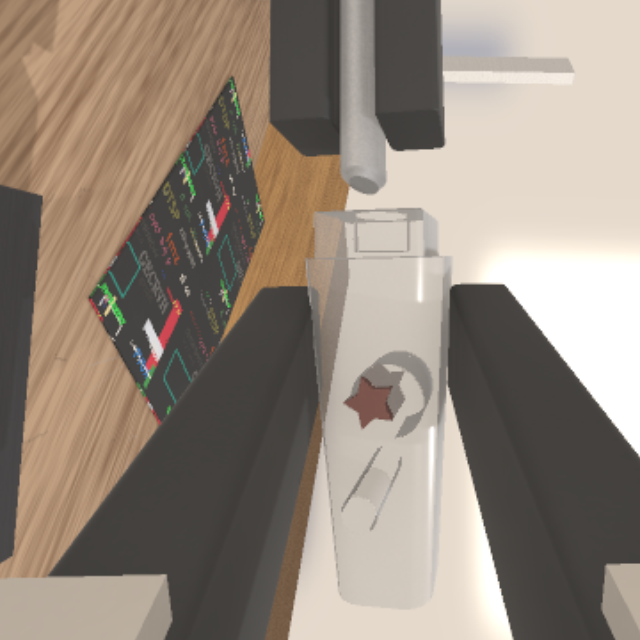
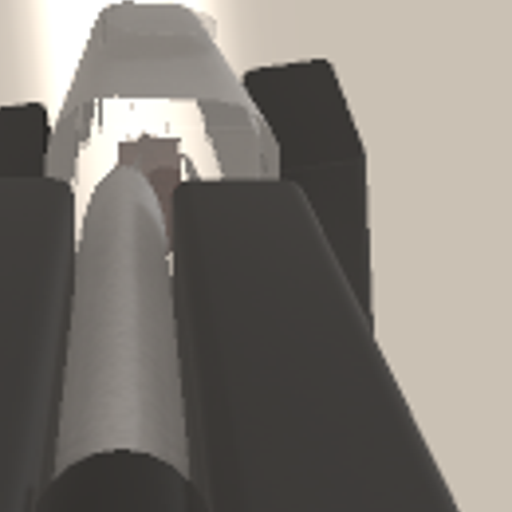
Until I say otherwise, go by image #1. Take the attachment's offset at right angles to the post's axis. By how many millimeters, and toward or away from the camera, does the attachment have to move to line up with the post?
3.7 mm away from the camera.
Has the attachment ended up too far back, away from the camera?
No
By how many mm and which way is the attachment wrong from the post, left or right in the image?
3.7 mm right
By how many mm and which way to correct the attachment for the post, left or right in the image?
3.7 mm left
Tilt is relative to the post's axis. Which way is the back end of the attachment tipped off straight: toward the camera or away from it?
The back end is tipped away from the camera.
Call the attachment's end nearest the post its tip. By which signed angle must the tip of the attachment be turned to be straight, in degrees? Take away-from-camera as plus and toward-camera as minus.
+6°
